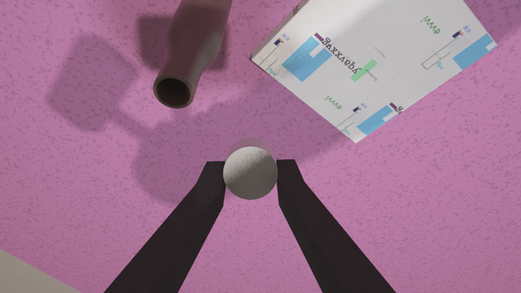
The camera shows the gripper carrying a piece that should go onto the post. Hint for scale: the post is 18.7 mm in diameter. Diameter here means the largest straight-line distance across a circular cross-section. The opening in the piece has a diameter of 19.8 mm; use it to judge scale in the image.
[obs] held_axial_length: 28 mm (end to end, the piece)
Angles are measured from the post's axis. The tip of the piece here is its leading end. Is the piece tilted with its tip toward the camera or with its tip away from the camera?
It's tilted 32° with its tip away from the camera.
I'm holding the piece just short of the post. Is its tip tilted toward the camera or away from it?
Away from the camera.
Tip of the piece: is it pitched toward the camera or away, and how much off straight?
Away, 32°
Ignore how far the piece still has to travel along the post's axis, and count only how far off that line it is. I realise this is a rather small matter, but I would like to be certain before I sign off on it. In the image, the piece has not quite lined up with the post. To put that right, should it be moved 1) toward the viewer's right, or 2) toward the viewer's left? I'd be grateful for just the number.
2
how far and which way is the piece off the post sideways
42 mm right
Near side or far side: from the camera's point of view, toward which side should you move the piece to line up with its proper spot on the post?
Near side
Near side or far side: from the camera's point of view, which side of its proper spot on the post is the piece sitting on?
Far side
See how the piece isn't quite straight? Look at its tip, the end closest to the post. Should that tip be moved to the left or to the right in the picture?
Left
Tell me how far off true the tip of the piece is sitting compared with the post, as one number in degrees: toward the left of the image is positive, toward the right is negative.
-4°
